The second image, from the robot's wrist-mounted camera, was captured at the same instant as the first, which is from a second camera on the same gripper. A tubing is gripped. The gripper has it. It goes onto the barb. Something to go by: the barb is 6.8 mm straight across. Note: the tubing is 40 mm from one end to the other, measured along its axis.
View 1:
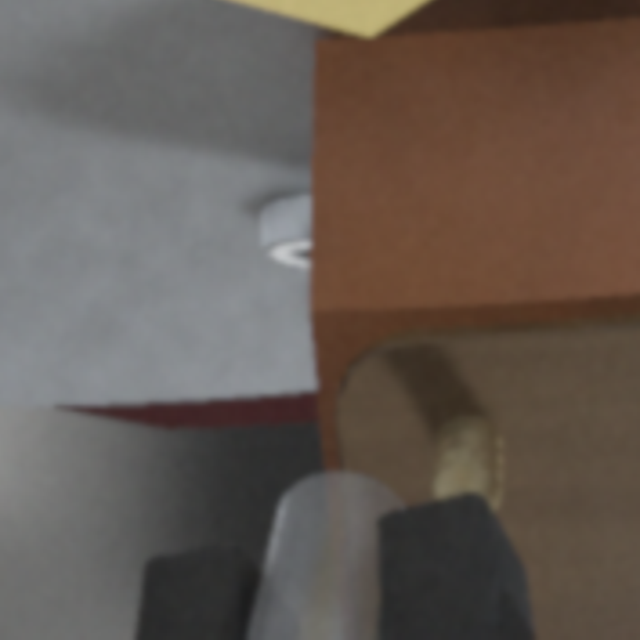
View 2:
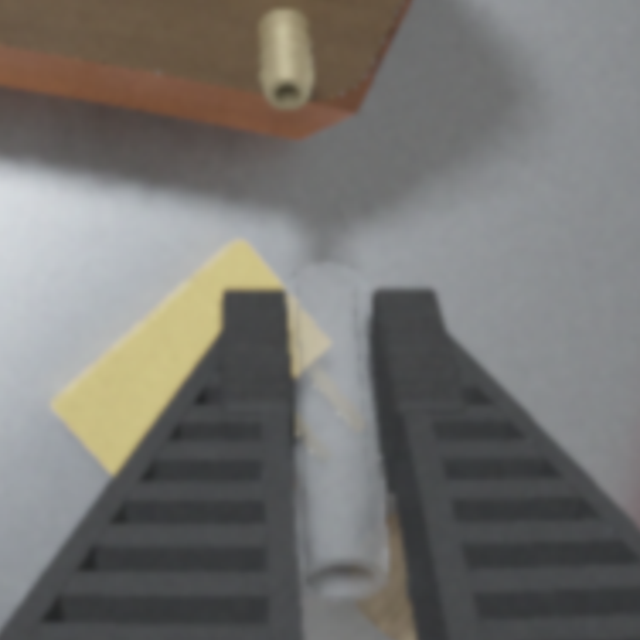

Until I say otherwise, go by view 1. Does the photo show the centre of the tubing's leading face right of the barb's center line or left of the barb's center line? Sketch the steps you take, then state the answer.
Leading end at (343, 519), barb at (465, 509)
Gap along the axis ≈ 19.7 mm
Pushed straight on, it lands at (369, 401)
Its miss has a component of 109.3 px left
Scale that way ≈ 10.85 px/mm
Offset = 109.3 / 10.85 = 10.1 mm
Final answer: Left
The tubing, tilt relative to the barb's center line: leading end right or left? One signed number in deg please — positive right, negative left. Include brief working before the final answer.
Leading end at (343, 519)
10 mm back along its center line: (330, 600)
If it were straight, that would be at (326, 595)
The difference has a component of 4.6 px right
At about 14.38 px/mm, that's 4.6 / 14.38 = 0.3 mm
Its back end leans asin(0.3 / 10) = 2° that way, so its leading end points left
Final answer: -2
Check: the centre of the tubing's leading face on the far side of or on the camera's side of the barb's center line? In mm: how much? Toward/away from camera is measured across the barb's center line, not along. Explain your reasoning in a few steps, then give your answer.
View 1: leading end at (343, 519), barb at (465, 509)
View 2: leading end at (325, 288), barb at (287, 94)
Let g be the gap along the axis, d the offset away from view 1's camera, and s the offset to the right in view 1
s ≈ -10.1 mm
In view 1 it looks 1.3 mm out along the axis: 0.56 g + 0.83 d + 0.06 s = 1.3
In view 2 it looks 24.0 mm out along the axis: 0.67 g - 0.65 d - 0.36 s = 24.0
Solving: g = 19.7 mm, d = -11.0 mm
Final answer: 11.0 mm to the camera's side
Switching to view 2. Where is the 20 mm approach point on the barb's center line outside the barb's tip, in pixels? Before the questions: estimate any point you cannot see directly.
(293, 212)
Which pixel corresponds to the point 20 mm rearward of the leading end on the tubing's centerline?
(333, 421)
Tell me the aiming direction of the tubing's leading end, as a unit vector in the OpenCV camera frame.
[0.01, -0.79, 0.61]
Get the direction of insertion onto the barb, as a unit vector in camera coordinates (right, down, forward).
[0.00, -0.83, 0.57]
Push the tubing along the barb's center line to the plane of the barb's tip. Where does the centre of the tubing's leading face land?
(317, 173)
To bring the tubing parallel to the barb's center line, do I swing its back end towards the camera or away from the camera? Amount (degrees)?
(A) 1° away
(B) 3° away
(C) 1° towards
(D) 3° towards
B
